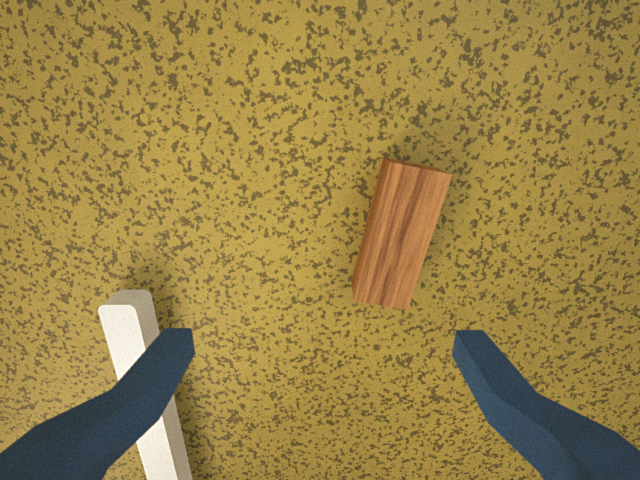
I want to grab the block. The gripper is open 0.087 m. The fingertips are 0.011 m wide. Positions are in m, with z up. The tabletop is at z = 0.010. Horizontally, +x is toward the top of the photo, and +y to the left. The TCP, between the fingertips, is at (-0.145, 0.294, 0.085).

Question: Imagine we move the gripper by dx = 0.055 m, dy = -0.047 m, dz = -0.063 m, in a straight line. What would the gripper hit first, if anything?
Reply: Nothing
